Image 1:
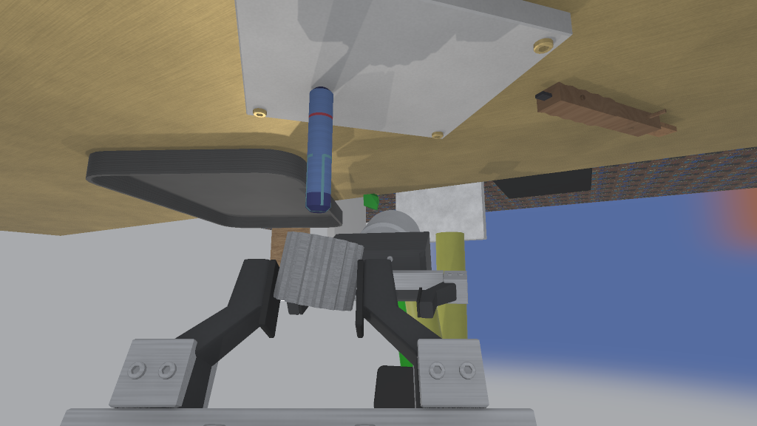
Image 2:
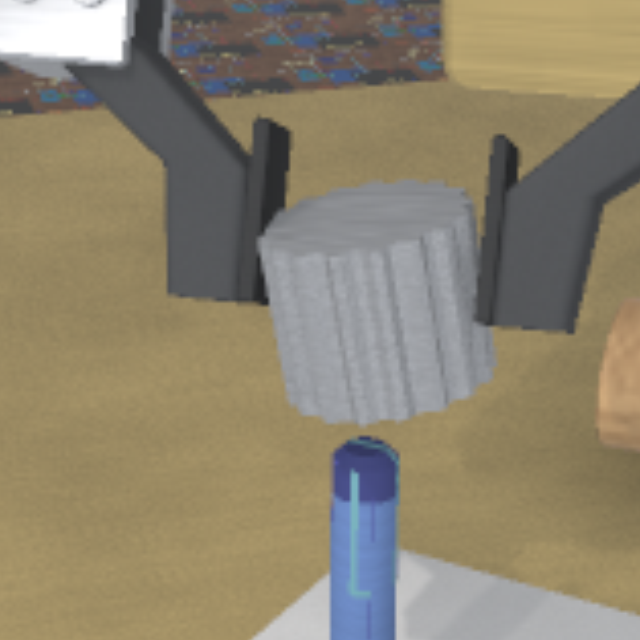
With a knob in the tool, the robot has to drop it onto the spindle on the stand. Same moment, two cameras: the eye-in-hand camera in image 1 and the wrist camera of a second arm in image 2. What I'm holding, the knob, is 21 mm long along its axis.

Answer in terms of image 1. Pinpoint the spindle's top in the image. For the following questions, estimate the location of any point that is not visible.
(317, 211)
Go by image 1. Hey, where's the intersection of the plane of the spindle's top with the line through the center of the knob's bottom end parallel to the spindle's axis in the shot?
(327, 211)
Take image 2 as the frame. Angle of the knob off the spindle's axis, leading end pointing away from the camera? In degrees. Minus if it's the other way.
-2
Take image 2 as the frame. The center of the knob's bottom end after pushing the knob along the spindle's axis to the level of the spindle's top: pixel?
(389, 449)
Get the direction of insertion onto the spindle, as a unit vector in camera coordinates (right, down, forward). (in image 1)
[0.00, -0.98, 0.18]
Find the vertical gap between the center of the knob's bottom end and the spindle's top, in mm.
9.7 mm
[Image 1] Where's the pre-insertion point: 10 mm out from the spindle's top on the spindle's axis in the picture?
(317, 240)
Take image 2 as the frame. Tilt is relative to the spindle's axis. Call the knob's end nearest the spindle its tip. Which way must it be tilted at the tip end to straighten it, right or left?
left
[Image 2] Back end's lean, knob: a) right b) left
b
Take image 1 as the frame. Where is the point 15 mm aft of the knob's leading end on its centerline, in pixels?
(317, 284)
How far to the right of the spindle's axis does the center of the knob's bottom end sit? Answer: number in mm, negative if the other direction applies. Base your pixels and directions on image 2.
3.0
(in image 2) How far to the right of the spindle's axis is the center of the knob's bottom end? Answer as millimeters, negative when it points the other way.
3.0
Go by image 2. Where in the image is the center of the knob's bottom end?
(391, 379)
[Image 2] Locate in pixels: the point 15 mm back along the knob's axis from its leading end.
(372, 266)
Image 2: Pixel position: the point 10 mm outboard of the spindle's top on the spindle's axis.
(367, 374)
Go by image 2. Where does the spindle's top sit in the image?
(365, 446)
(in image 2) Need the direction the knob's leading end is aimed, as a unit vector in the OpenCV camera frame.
[0.17, 0.88, 0.45]
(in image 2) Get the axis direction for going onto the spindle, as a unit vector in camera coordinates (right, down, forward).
[0.00, 0.87, 0.49]
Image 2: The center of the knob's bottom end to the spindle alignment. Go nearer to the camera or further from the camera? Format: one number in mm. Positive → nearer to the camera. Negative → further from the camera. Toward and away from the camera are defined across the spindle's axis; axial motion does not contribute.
-0.8
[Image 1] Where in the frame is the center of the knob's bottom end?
(326, 239)
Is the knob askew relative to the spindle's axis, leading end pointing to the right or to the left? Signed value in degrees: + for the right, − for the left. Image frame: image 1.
10
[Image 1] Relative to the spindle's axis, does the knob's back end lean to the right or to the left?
Left
